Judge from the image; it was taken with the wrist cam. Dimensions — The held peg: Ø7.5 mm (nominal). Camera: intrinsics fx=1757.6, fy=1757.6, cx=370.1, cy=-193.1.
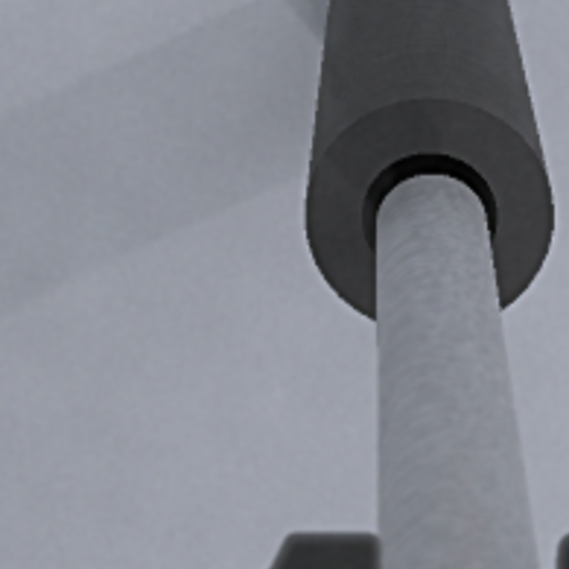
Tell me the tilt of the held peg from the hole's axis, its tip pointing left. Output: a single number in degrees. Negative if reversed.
1
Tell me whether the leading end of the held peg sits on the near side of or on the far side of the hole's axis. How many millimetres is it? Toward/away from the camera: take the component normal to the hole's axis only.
1.0 mm to the near side
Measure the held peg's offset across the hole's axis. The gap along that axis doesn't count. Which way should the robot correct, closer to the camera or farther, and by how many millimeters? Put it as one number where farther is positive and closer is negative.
+1.0 mm
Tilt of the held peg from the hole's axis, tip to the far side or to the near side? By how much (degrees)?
0 degrees
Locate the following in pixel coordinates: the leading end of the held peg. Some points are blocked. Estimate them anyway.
x=431, y=226
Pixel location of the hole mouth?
x=429, y=217
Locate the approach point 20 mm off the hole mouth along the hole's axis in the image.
x=436, y=357
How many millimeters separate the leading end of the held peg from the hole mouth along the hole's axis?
3.8 mm
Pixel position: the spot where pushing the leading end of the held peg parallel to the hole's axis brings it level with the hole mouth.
x=430, y=203
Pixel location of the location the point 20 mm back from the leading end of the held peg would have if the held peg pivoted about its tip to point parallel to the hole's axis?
x=439, y=374
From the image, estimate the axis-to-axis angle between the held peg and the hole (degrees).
1
